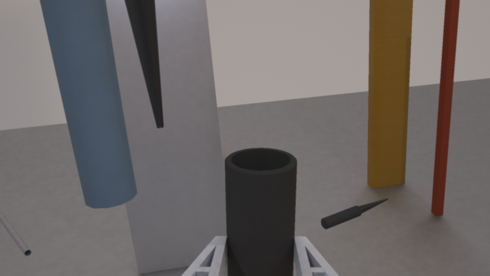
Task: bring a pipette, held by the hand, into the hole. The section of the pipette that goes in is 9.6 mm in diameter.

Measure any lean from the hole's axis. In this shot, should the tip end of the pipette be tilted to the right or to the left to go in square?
It should be tilted to the left.

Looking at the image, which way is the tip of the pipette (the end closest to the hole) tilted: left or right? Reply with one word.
right

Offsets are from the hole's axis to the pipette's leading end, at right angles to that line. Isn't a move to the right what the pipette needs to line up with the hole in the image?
Yes

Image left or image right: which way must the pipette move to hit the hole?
Image right

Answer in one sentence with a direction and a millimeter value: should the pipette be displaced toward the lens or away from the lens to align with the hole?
It should be displaced 3.6 mm toward the lens.

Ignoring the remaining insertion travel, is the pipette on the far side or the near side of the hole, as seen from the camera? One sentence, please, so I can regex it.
It is on the far side.
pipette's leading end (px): (160, 127)
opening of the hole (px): (260, 159)
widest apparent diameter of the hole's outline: 59 px
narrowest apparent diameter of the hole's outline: 21 px
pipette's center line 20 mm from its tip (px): (148, 54)
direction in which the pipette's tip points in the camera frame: [0.08, 0.94, 0.32]
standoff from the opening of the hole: 9.4 mm
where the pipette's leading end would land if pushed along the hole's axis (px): (162, 158)
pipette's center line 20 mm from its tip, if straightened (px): (154, 54)
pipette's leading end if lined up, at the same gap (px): (261, 127)
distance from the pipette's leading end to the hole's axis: 28.1 mm
